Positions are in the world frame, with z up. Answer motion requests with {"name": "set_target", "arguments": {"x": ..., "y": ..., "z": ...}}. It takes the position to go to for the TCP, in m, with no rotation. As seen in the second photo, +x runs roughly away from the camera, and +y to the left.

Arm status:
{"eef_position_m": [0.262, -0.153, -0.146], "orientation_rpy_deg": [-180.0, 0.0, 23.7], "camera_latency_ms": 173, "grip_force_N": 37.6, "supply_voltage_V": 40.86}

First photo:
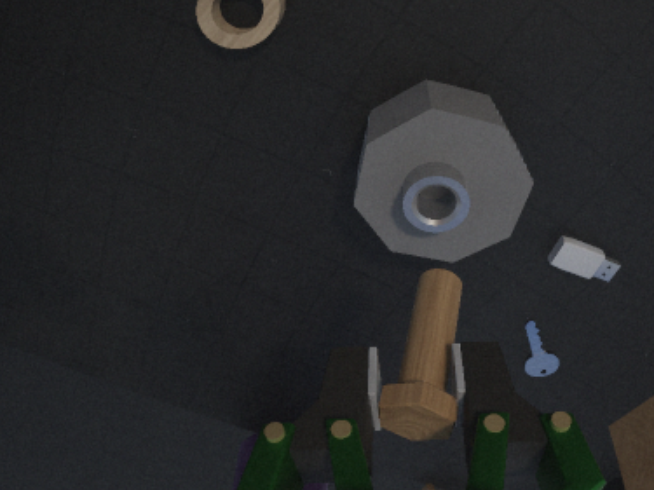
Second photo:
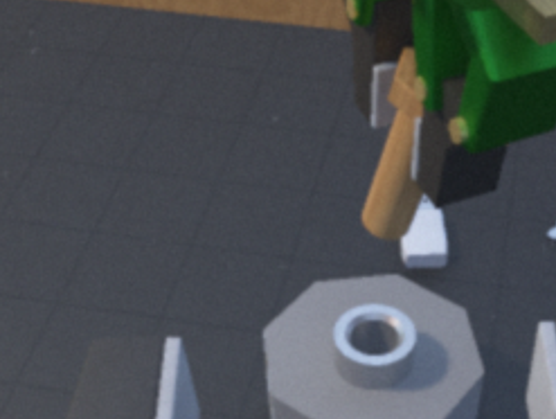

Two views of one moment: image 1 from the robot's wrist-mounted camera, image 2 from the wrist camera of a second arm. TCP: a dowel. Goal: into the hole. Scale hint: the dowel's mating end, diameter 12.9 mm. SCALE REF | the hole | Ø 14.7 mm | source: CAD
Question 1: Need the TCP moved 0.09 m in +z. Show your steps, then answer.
Now at [0.262, -0.153, -0.146]
Move by [0.000, 0.000, 0.090]
x: 0.262 + 0.000 = 0.262
y: -0.153 + 0.000 = -0.153
z: -0.146 + 0.090 = -0.056
Final answer: {"name": "set_target", "arguments": {"x": 0.262, "y": -0.153, "z": -0.056}}
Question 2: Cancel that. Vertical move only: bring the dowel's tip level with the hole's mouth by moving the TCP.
{"name": "set_target", "arguments": {"x": 0.262, "y": -0.153, "z": -0.188}}
